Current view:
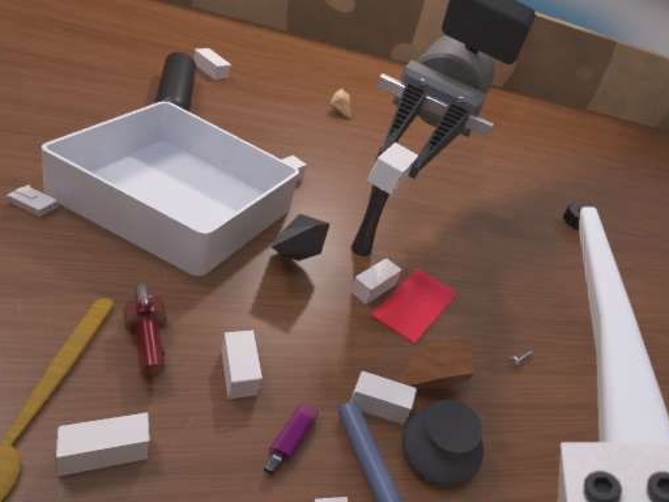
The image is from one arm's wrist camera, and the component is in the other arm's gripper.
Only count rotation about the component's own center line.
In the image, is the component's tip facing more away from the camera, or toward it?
Toward

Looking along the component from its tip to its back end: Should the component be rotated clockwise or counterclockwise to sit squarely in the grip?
Counterclockwise
